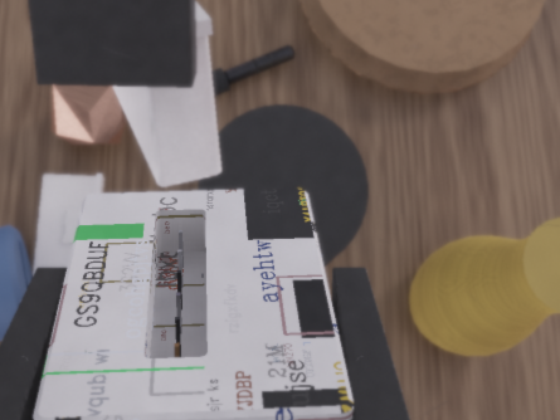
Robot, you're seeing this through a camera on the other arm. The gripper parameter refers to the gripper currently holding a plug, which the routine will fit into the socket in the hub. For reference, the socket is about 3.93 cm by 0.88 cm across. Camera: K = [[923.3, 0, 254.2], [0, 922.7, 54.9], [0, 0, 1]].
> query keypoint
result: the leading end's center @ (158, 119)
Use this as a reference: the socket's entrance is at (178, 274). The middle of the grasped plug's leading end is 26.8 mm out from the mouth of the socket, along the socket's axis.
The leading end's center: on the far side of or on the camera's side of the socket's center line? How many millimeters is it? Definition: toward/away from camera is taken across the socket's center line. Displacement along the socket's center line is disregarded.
Far side, 0.4 mm

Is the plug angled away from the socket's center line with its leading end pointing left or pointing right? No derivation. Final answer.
Right

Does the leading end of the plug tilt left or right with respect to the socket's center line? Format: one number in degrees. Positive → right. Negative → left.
4

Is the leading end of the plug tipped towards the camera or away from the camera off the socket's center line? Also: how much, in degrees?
Away, 1°

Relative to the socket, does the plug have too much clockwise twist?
No.

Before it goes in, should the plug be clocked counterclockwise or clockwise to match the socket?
clockwise
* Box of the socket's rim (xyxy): [143, 209, 207, 358]
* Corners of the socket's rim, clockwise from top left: (155, 210), (205, 209), (207, 356), (143, 358)
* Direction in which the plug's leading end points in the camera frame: [0.07, 0.92, 0.39]
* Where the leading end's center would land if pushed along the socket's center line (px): (164, 273)
